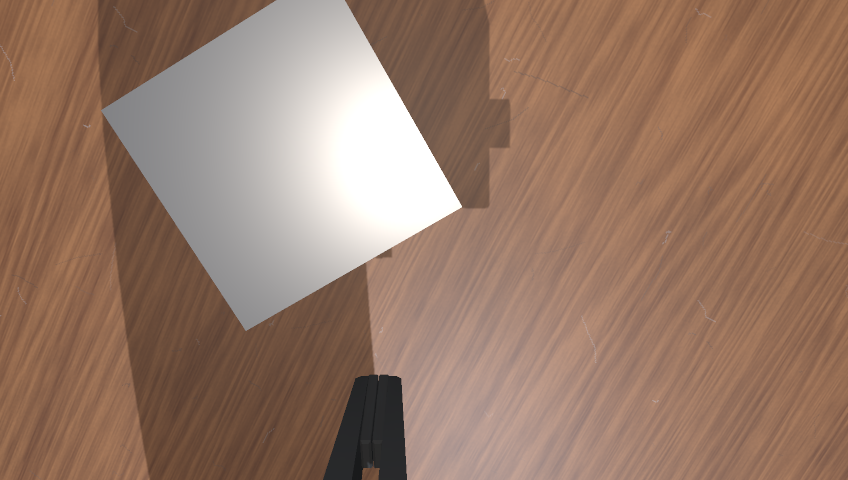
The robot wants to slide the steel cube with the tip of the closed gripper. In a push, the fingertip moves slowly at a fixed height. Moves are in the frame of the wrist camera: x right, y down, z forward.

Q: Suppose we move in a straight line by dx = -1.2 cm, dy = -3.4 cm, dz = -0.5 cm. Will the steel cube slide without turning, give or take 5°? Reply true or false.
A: true

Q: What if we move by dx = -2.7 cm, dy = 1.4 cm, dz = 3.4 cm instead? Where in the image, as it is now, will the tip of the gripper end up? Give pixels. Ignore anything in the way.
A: (297, 401)

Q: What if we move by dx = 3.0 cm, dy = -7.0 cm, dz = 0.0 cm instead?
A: (507, 85)
